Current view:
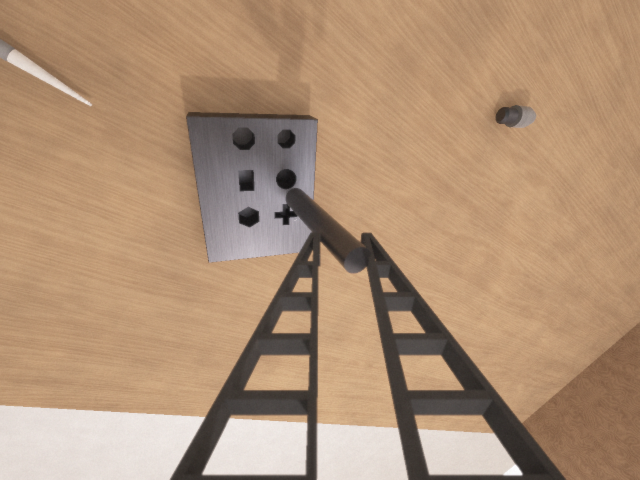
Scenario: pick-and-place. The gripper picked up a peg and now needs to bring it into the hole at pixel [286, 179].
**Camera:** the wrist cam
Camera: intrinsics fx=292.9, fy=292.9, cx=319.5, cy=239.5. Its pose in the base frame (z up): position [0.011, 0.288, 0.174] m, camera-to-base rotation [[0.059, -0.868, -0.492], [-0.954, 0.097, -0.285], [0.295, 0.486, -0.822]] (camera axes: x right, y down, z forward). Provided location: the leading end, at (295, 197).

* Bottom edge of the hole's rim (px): (286, 189)
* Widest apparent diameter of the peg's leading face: 20 px
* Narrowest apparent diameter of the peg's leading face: 18 px
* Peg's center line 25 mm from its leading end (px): (308, 211)
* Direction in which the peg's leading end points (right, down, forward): [-0.40, -0.45, 0.80]
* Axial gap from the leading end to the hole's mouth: 12.3 mm
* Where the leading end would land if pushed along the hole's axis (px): (291, 191)
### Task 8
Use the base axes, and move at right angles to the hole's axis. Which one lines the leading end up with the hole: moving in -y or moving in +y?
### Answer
+y
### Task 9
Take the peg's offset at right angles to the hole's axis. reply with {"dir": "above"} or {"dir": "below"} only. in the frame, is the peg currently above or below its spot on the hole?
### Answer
{"dir": "below"}
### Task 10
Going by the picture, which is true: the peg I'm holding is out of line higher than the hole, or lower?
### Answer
lower
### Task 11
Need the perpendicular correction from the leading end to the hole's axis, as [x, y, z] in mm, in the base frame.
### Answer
[9.4, 3.8, 0.0]
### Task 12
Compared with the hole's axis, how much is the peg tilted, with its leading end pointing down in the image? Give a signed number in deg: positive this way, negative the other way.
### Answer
1.0
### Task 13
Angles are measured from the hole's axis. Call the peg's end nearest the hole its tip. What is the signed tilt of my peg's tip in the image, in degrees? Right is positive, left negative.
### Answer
-6.6°
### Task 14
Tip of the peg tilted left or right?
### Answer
Left
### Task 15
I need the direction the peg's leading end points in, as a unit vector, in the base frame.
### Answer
[-0.02, 0.11, -0.99]
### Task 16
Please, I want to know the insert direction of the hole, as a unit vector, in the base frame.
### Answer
[0.00, 0.00, -1.00]
